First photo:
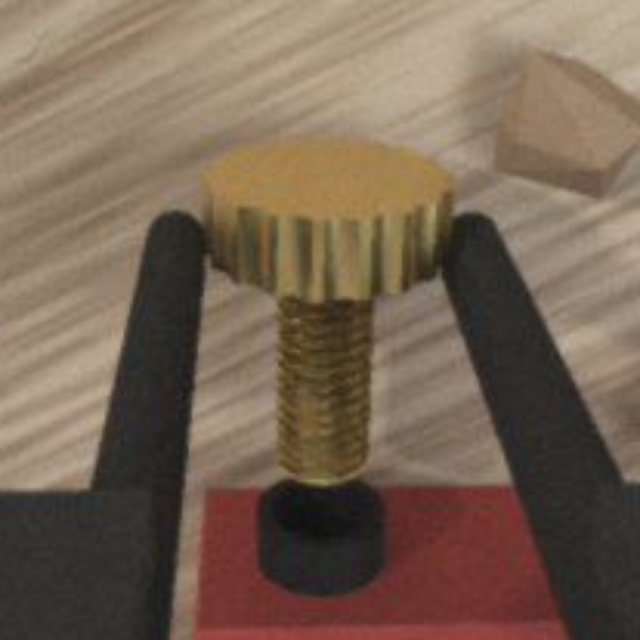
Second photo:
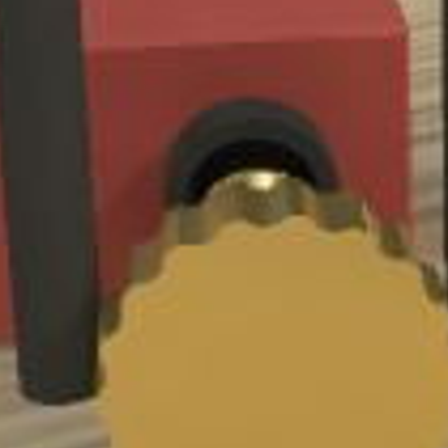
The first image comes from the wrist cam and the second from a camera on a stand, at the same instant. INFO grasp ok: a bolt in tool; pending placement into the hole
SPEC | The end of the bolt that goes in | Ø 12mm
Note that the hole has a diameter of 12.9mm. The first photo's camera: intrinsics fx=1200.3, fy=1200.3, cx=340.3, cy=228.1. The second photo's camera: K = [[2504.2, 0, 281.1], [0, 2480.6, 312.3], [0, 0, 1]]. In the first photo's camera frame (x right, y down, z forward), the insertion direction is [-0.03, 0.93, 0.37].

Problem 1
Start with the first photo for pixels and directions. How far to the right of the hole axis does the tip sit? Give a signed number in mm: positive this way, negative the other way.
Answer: -0.1
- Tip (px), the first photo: (322, 460)
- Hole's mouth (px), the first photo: (321, 508)
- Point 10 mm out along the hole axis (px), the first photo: (323, 441)
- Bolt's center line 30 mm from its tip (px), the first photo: (327, 240)
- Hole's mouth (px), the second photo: (253, 203)
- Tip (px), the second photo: (257, 227)
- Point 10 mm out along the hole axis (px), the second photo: (258, 238)
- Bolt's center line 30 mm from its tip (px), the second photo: (275, 350)
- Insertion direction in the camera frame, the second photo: [-0.05, -0.36, 0.93]
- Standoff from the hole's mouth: 7.2 mm
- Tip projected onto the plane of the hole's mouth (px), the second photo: (254, 202)
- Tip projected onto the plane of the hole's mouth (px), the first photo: (321, 508)
